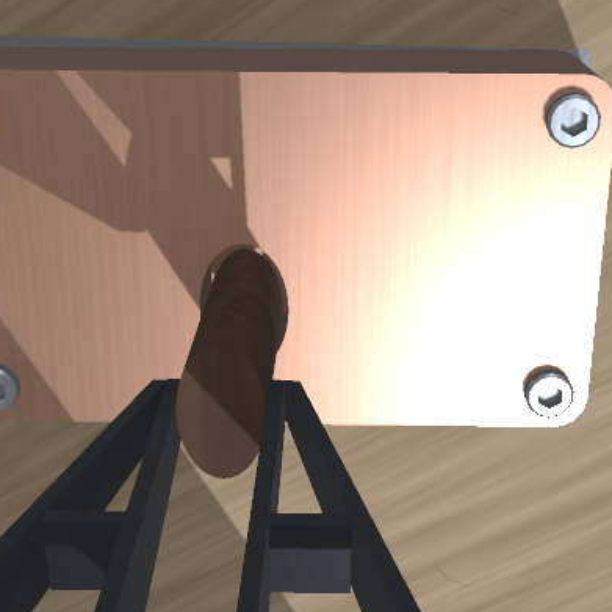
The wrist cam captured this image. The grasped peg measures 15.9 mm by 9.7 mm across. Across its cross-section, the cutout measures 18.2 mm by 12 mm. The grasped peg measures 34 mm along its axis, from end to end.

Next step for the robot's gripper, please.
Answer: It's lined up and straight, so guide it straight in.
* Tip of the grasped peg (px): (246, 306)
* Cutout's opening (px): (244, 309)
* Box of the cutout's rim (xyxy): [199, 244, 288, 370]
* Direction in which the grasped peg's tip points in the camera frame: [0.01, -0.41, 0.91]
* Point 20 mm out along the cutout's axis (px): (230, 366)

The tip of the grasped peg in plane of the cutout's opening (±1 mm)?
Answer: Yes
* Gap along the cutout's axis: 0.2 mm
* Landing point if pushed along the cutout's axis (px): (246, 305)
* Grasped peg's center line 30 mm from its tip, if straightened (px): (224, 397)
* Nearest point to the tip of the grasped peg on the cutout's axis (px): (244, 309)
